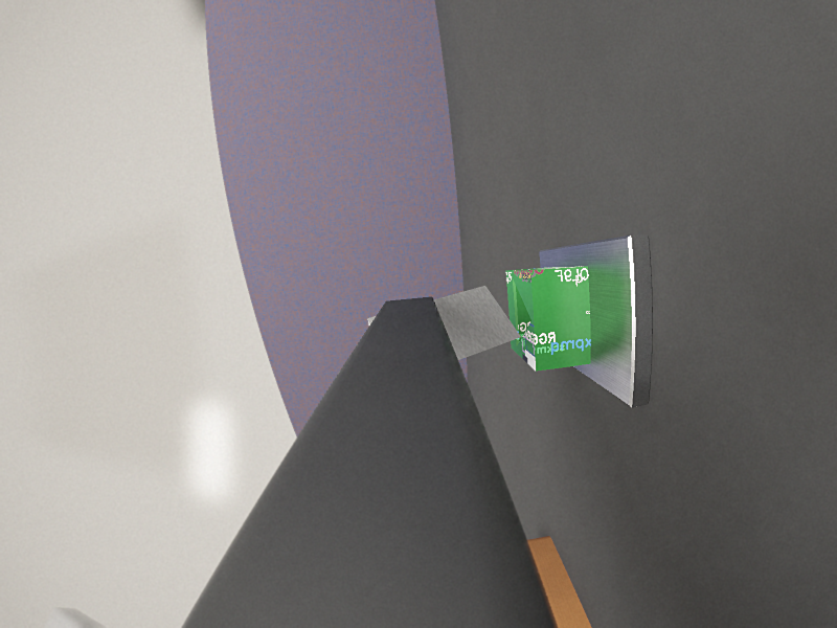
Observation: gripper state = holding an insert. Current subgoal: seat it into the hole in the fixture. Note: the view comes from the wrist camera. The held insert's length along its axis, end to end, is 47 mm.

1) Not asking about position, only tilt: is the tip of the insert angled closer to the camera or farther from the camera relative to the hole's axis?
Farther
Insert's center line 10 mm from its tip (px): (475, 329)
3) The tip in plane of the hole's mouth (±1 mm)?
No
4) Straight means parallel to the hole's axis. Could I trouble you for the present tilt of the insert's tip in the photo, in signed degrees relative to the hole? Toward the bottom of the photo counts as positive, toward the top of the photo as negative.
-11.0°
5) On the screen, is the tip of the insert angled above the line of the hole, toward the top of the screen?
Yes
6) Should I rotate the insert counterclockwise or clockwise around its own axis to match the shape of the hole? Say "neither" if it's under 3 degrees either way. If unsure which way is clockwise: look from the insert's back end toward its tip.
Counterclockwise
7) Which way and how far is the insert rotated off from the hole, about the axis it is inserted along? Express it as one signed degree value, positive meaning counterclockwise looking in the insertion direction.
-17.9°
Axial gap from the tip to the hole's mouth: 13 mm
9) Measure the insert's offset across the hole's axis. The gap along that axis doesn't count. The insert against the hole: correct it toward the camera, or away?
away
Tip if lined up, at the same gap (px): (490, 317)
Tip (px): (497, 322)
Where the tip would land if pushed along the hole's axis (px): (528, 319)
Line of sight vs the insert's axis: 59.2 degrees
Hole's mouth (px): (519, 314)
